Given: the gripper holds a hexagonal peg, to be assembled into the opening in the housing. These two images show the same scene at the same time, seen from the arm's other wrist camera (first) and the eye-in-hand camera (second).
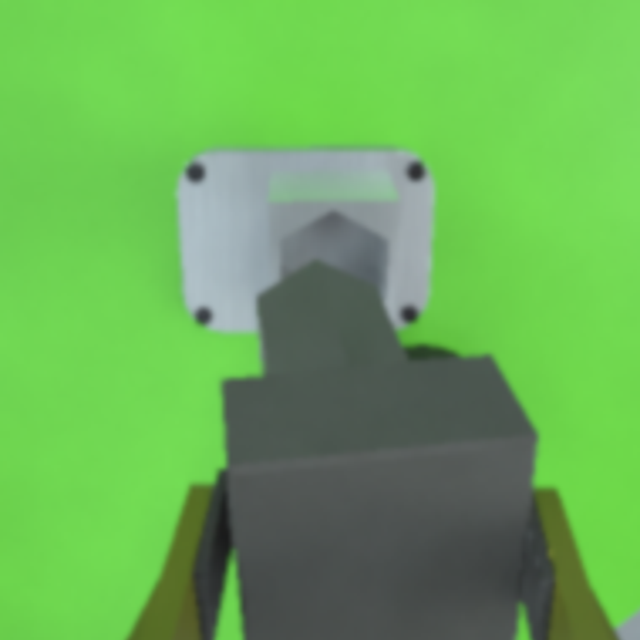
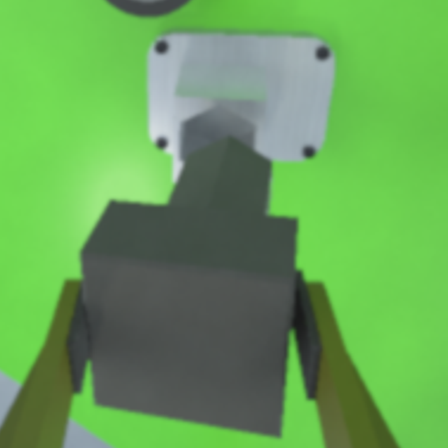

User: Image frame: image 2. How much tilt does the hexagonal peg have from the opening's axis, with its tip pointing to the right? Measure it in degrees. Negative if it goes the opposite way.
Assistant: 6

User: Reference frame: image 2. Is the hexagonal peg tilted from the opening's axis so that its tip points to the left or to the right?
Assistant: right

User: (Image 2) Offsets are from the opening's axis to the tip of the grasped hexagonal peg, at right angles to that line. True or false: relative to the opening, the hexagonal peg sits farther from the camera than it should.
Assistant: False

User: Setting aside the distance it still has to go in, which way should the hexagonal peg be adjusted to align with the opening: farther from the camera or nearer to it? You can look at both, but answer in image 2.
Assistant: Farther

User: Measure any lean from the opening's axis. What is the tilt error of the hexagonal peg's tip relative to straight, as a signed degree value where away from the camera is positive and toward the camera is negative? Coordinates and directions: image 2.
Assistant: +5°

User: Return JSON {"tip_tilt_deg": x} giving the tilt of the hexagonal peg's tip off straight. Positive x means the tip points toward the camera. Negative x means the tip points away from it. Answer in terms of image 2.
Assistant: {"tip_tilt_deg": -5}

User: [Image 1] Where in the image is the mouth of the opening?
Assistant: (333, 270)

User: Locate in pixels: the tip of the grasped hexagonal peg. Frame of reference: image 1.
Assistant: (317, 321)

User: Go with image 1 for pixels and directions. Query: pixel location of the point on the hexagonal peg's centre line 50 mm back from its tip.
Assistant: (353, 456)

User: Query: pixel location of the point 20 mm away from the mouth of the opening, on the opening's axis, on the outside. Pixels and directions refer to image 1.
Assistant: (336, 300)

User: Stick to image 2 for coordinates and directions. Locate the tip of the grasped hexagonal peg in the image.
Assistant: (228, 179)

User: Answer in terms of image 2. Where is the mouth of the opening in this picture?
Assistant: (217, 143)

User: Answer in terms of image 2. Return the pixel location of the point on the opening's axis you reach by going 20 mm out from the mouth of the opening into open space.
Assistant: (215, 173)

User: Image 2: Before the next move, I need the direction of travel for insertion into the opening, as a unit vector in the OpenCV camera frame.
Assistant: [0.14, -0.51, 0.85]

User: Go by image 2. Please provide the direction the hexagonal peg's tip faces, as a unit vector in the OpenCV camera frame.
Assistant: [0.24, -0.43, 0.87]

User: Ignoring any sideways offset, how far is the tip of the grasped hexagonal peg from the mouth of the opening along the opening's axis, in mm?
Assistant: 26.5 mm

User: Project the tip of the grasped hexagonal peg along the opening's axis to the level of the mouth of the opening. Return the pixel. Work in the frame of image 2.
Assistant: (230, 138)

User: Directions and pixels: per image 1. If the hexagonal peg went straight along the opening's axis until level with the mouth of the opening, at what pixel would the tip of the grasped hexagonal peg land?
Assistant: (315, 279)

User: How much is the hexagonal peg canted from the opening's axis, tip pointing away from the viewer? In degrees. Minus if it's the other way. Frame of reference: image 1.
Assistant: -5
